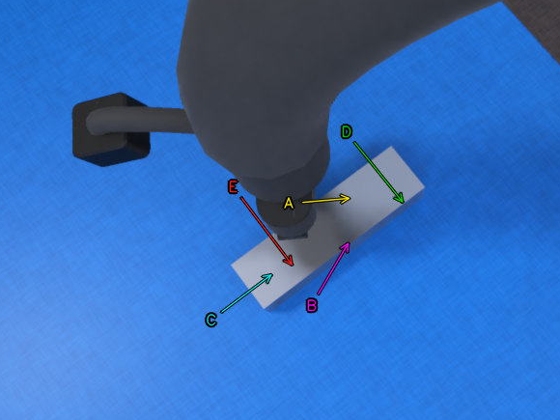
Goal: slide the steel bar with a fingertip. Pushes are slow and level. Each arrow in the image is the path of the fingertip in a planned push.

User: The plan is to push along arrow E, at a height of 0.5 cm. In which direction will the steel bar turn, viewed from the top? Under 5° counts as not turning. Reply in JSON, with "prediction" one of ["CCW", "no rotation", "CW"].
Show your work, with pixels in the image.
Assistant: The push goes from (241, 197) to (291, 264).
In the image, it goes mostly down.
The center of mass is at (330, 229).
The push's line passes left of the center of mass.
Pushing down, left of the center of mass, turns it counterclockwise.
Answer: {"prediction": "CCW"}
